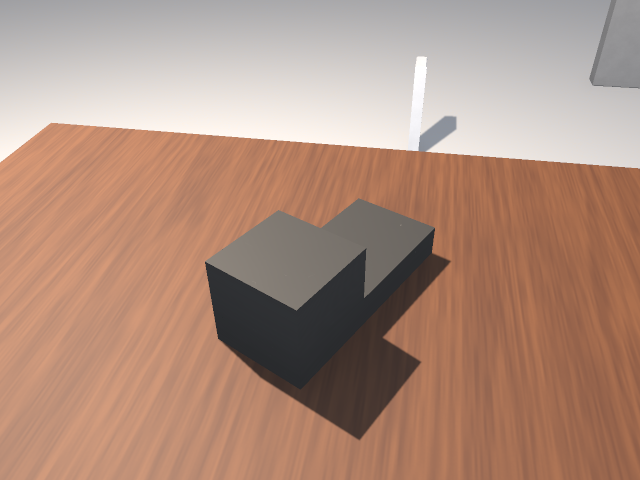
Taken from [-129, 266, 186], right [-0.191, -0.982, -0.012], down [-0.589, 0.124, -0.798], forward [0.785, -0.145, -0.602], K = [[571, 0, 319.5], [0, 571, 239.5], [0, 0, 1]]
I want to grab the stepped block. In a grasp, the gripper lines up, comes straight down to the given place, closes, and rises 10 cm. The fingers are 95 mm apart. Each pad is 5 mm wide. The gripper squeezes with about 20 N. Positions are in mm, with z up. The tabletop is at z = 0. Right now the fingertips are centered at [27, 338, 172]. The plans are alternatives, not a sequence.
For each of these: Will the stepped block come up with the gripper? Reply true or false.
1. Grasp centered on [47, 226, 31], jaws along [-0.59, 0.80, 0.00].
true
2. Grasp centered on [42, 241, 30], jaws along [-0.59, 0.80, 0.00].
true
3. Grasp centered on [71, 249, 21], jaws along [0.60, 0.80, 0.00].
true
